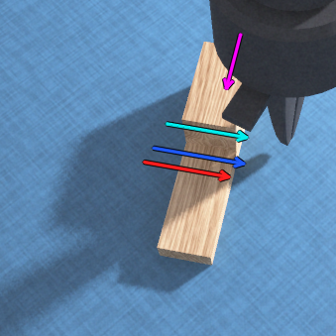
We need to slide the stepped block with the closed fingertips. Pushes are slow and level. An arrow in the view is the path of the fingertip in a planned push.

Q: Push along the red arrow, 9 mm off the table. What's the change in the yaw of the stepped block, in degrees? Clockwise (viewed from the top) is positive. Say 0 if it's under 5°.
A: -32
